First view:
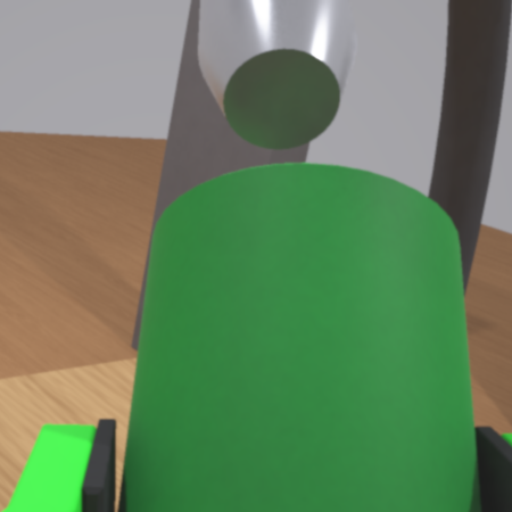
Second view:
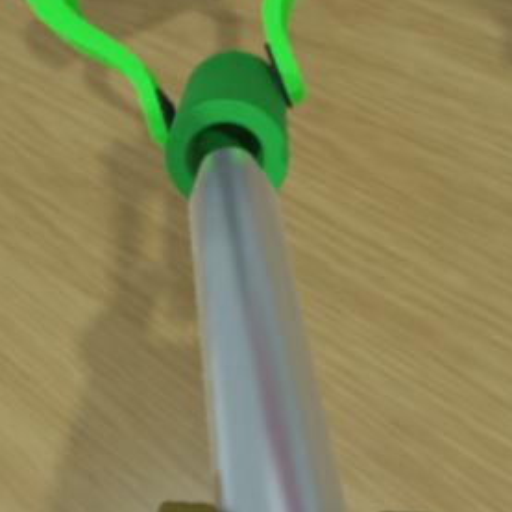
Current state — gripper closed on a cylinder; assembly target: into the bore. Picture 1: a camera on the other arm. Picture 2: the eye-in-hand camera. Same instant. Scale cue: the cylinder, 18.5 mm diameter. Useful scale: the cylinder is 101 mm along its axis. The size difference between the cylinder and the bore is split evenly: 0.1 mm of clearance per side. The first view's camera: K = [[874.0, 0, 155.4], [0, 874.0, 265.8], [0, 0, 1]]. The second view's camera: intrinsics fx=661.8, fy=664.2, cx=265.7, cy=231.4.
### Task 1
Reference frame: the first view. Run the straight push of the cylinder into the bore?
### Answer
No. Tilt the cylinder's tail end 4° to the right and 17° toward the viewer, pivoting on its tip. Move the cylinder 3 mm to the right and 4 mm away from the viewer. Then slide it straight in.
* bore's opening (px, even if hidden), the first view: (301, 252)
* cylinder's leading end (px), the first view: (281, 101)
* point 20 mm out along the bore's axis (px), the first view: (305, 102)
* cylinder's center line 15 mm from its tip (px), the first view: (275, 35)
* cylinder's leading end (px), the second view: (228, 170)
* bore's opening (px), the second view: (226, 159)
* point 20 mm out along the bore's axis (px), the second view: (221, 197)
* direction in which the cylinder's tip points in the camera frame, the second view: [-0.14, -0.71, 0.69]
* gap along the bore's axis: 16 mm
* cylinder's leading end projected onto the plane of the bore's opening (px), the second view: (231, 141)
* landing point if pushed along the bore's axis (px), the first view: (275, 228)
